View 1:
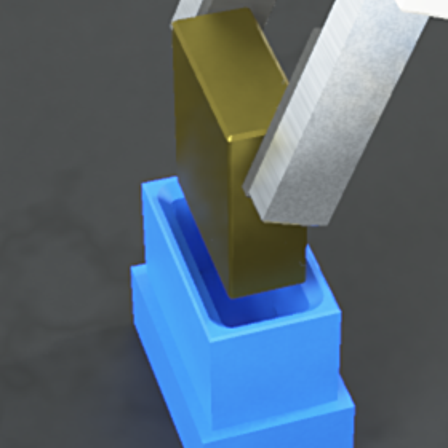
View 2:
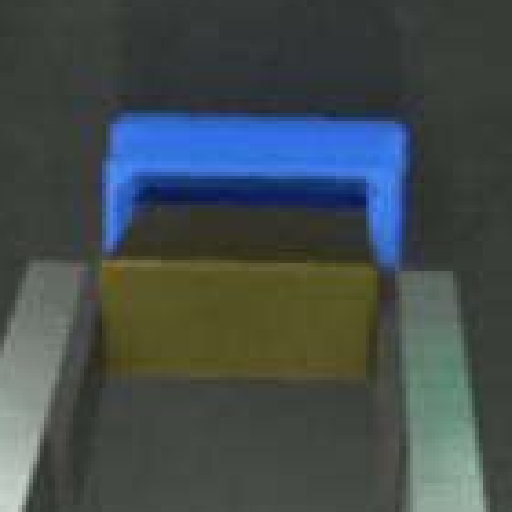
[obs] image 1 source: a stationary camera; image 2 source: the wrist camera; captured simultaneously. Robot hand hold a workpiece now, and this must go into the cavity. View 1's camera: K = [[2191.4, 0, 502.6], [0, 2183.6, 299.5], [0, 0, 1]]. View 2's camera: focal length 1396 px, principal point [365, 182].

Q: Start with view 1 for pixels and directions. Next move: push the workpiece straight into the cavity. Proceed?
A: Yes. It's lined up and straight, so slide it straight in.

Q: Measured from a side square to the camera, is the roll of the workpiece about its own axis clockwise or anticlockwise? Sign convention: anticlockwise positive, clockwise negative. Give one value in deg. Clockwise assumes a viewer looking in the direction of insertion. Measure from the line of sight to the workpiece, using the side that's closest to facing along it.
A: 17
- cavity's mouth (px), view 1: [238, 244]
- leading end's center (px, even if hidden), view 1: [240, 232]
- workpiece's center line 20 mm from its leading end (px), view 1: [239, 131]
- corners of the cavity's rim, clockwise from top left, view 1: [167, 191], [252, 173], [312, 300], [224, 320]
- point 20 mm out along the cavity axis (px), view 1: [237, 144]
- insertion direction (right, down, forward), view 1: [-0.08, 0.70, 0.71]
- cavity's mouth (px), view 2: [250, 246]
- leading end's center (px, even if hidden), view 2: [252, 252]
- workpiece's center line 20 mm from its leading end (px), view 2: [244, 293]
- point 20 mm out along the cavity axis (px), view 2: [241, 284]
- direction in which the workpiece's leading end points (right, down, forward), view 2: [-0.03, -0.17, 0.99]
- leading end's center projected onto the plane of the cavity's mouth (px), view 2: [253, 249]
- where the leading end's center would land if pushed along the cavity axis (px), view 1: [240, 242]
